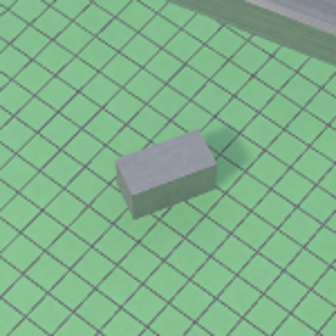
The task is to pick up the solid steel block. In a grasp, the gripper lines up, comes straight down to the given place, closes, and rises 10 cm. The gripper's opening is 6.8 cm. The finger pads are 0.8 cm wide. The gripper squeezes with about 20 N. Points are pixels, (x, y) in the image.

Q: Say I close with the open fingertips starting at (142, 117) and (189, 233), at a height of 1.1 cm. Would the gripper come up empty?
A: No.
